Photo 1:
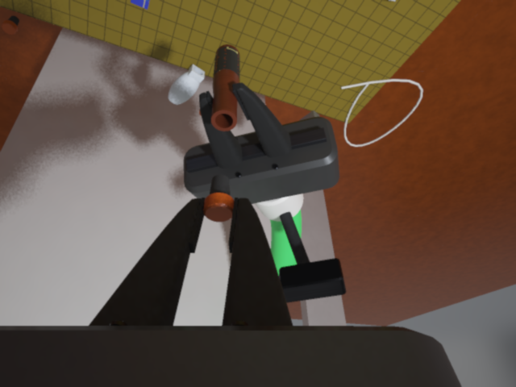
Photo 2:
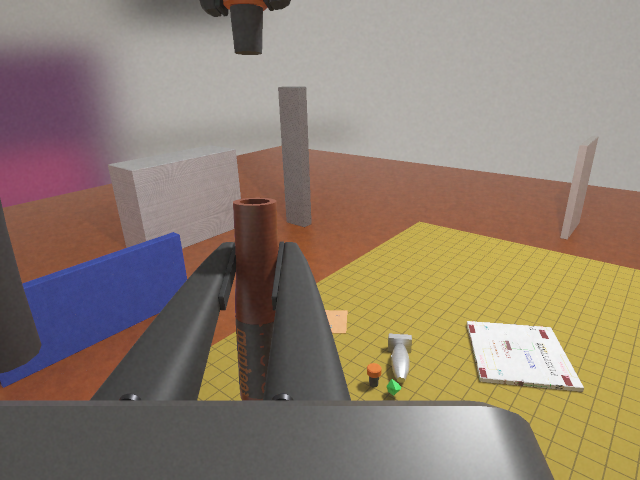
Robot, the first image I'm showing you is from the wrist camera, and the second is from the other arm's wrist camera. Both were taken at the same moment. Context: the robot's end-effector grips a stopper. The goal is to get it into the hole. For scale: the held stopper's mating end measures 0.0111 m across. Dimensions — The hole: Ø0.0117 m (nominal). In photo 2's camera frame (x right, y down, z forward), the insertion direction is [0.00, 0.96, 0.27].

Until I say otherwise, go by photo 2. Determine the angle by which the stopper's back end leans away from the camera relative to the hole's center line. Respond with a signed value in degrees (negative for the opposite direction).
0

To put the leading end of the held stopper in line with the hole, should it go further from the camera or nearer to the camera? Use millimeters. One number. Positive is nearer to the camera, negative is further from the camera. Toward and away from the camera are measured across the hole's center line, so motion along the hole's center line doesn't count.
0
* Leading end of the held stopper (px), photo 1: [220, 180]
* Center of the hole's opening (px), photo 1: [224, 121]
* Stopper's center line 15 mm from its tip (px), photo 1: [219, 201]
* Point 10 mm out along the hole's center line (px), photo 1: [223, 130]
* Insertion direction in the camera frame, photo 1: [-0.03, -0.76, 0.65]
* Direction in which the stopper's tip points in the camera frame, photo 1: [-0.03, -0.76, 0.65]
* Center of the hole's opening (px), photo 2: [254, 201]
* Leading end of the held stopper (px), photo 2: [248, 53]
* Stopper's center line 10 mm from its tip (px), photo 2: [247, 22]
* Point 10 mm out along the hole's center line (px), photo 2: [253, 175]
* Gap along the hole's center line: 53 mm
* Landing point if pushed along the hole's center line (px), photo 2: [254, 201]
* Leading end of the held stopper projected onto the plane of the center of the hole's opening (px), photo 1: [224, 121]
